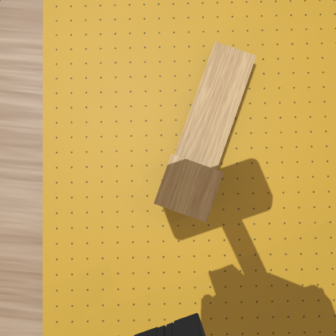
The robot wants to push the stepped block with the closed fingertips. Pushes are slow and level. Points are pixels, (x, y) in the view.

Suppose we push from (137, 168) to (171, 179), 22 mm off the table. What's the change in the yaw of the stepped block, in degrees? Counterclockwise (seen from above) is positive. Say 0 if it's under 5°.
13
